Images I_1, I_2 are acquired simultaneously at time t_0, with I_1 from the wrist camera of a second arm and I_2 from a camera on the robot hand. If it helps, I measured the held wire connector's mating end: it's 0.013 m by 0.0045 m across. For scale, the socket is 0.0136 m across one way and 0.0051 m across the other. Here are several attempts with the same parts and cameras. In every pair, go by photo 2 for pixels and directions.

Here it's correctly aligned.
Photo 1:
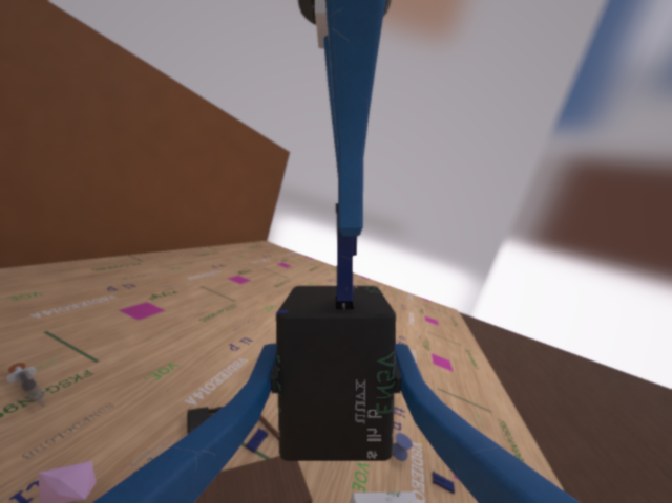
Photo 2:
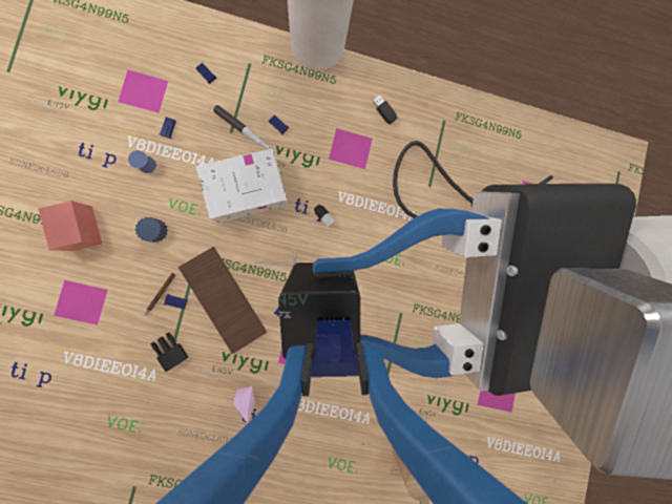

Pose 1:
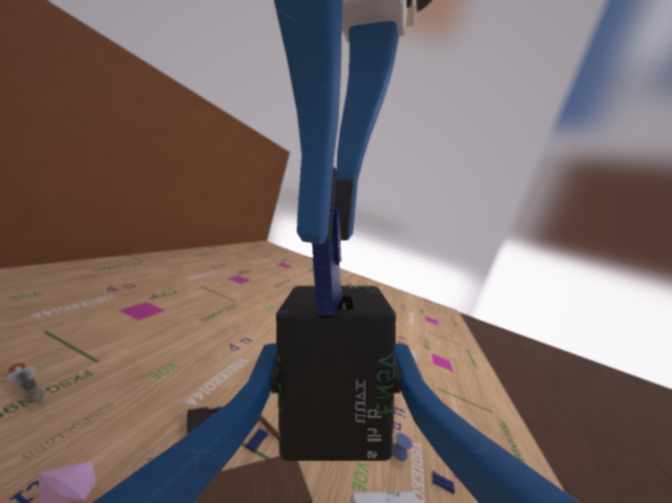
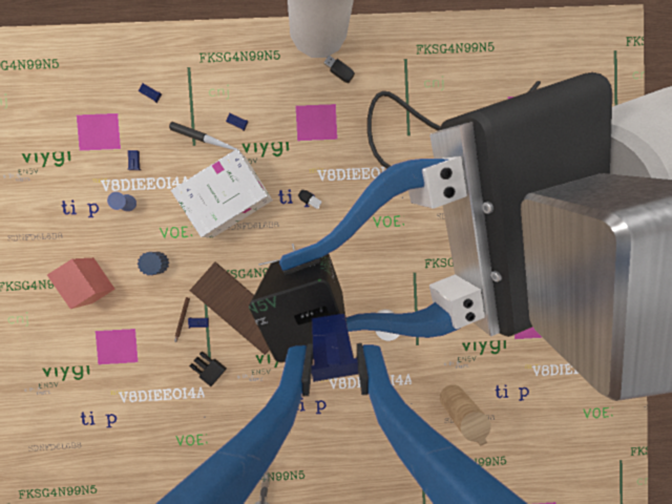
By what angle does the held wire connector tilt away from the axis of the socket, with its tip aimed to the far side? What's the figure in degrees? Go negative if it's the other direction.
-2

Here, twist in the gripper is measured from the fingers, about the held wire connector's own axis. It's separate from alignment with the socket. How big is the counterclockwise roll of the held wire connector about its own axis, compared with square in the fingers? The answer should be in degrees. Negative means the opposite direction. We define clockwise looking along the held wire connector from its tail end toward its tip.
6

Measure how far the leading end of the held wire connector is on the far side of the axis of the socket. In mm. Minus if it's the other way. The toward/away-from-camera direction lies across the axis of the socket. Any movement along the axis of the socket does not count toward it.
1.7

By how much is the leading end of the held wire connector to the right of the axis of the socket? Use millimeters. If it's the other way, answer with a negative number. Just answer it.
7.0

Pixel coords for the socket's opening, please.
(311, 315)

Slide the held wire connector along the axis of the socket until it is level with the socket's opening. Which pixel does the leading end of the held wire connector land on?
(328, 319)

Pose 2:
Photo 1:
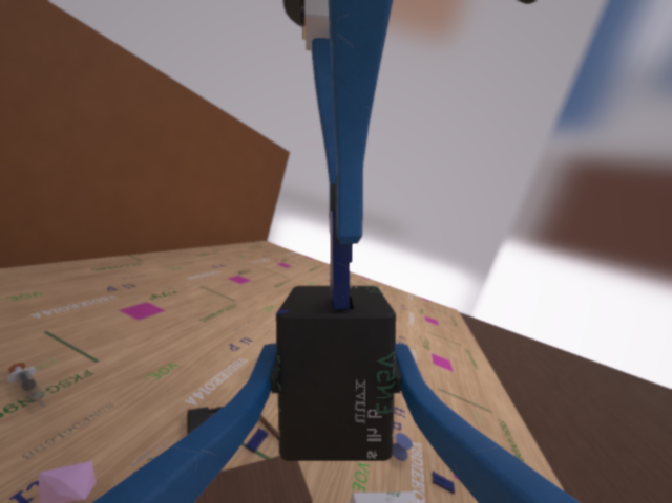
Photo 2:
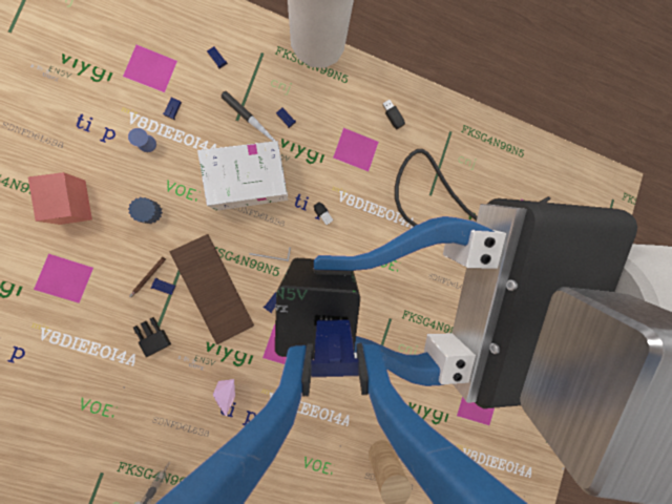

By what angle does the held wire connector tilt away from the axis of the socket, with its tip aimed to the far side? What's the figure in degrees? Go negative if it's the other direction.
0

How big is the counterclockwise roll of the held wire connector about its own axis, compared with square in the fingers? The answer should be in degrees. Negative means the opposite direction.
0

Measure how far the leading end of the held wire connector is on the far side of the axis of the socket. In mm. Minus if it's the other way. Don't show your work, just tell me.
1.6

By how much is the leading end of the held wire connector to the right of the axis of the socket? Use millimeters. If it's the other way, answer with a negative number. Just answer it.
0.9

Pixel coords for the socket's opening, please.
(331, 321)

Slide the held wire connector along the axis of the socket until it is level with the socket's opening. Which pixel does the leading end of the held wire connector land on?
(333, 325)

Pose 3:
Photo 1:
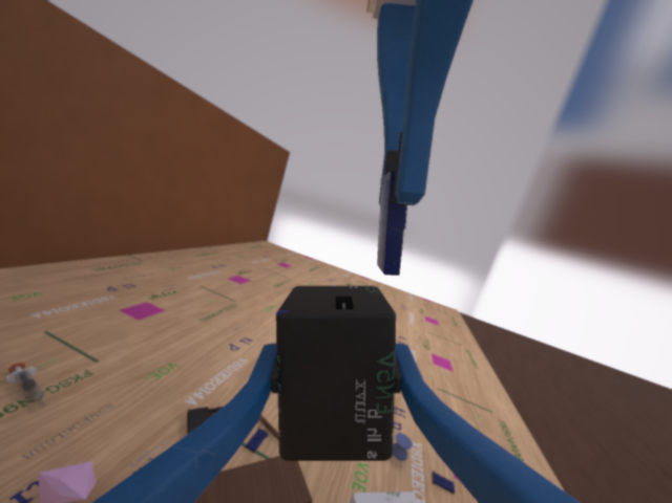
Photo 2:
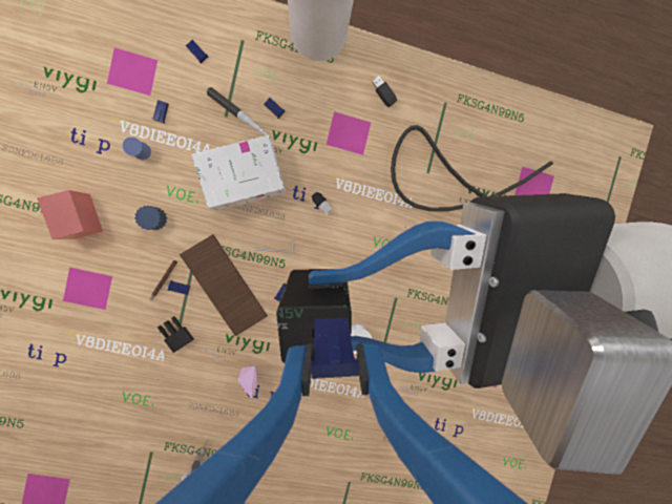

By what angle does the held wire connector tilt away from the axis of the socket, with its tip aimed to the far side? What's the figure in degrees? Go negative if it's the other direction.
3

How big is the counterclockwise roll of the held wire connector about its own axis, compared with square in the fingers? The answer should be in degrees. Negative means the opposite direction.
0

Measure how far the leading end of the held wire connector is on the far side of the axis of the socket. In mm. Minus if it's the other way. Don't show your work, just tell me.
-12.3

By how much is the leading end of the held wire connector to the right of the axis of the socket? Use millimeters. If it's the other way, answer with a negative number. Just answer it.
1.5

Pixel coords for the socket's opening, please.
(327, 332)

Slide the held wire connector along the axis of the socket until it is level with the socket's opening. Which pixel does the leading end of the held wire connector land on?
(331, 309)

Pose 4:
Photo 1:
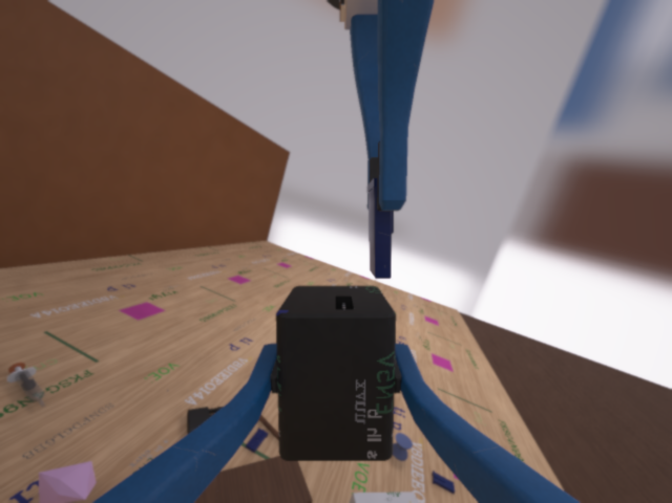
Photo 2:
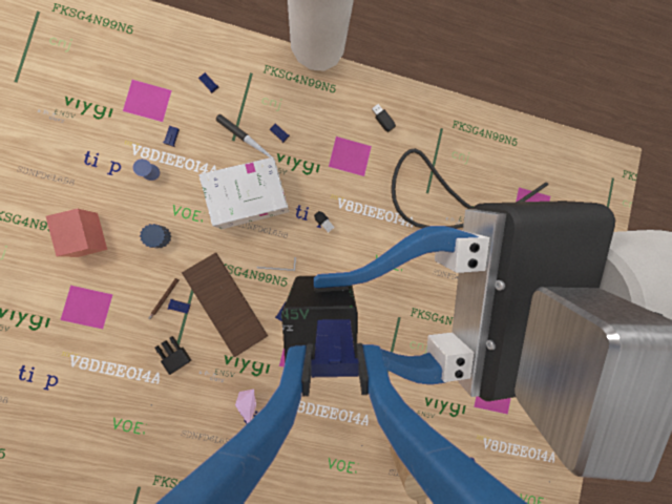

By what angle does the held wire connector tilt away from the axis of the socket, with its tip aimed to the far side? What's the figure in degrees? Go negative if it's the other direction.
-1

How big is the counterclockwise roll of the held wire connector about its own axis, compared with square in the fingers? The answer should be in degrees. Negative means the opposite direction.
0

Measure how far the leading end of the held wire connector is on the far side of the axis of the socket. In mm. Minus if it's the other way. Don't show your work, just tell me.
-10.2

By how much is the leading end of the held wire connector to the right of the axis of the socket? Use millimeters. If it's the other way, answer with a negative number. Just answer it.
0.4

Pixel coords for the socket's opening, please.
(333, 335)

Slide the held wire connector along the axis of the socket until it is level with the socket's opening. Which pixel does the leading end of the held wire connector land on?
(333, 314)

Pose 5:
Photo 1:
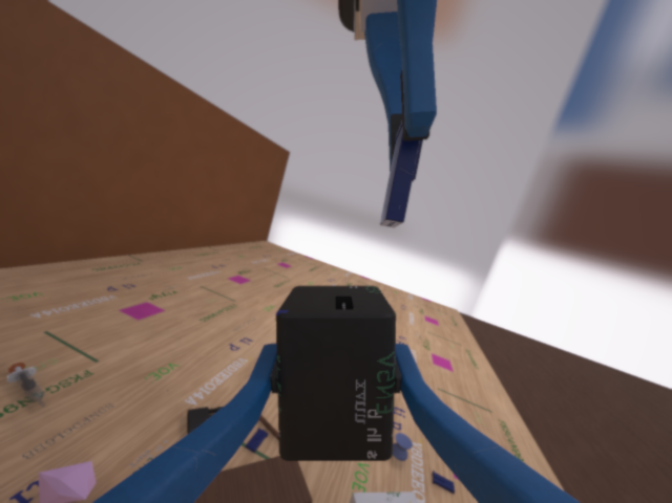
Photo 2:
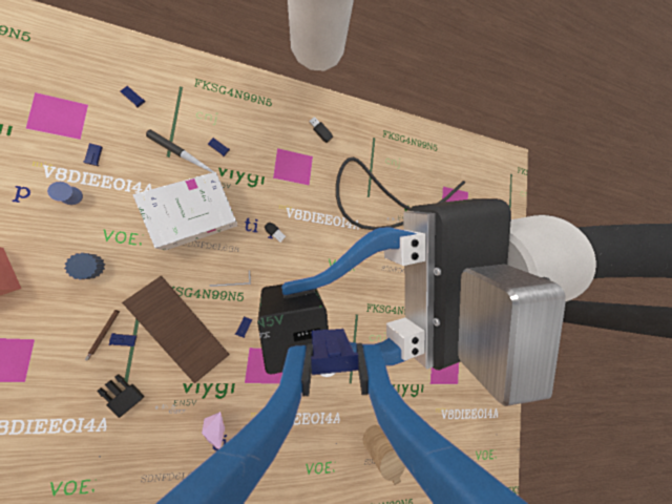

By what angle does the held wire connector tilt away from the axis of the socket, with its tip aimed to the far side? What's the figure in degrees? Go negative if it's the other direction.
12

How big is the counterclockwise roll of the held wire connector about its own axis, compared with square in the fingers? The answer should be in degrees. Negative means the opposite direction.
2

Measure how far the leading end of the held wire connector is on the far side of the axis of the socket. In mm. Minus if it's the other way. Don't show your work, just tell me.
-10.5

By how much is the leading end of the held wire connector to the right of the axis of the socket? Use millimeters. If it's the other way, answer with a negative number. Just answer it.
8.8

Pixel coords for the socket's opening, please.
(307, 334)

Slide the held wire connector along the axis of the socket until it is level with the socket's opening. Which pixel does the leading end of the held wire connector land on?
(318, 310)
